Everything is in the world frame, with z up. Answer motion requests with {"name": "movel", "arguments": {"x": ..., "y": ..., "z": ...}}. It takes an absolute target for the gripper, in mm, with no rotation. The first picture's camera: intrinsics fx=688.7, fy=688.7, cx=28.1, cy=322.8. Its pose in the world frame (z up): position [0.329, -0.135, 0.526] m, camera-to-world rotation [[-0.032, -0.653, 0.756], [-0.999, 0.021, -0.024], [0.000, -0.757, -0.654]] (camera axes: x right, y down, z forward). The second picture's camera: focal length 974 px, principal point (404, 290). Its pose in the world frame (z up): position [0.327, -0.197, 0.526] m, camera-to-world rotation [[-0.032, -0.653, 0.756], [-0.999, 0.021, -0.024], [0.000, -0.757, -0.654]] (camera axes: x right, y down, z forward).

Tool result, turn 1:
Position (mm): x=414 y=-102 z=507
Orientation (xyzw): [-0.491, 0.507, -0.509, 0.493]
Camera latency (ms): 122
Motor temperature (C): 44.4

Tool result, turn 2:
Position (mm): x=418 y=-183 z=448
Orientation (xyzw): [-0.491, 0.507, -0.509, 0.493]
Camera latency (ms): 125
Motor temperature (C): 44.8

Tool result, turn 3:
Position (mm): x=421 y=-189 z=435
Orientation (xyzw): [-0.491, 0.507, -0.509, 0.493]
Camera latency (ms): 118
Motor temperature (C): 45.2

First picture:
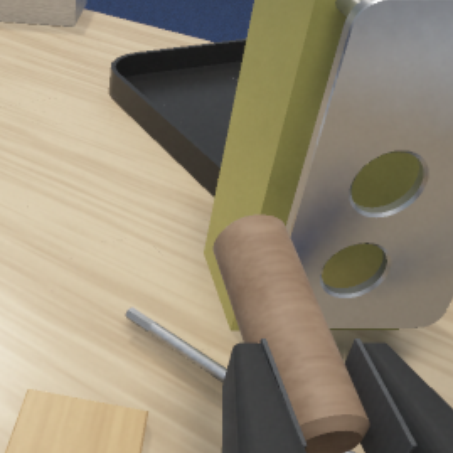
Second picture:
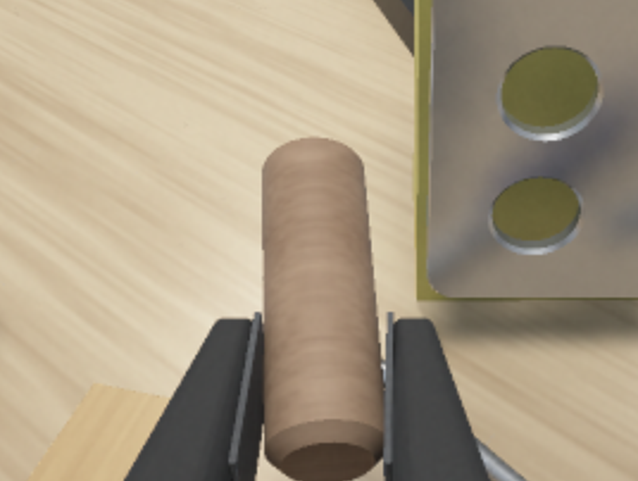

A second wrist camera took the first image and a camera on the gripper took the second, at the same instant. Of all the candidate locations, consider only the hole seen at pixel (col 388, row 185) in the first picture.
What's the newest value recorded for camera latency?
118 ms

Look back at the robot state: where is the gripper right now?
x=421 y=-189 z=435

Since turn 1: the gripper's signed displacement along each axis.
x=7 y=-87 z=-72

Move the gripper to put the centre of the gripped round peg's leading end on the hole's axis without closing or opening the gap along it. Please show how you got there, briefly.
Now at x=421 y=-189 z=435
Move by x=-1 y=-39 z=0
x: 421 - 1 = 420
y: -189 - 39 = -228
z: 435 + 0 = 435
Answer: {"name": "movel", "arguments": {"x": 420, "y": -228, "z": 435}}
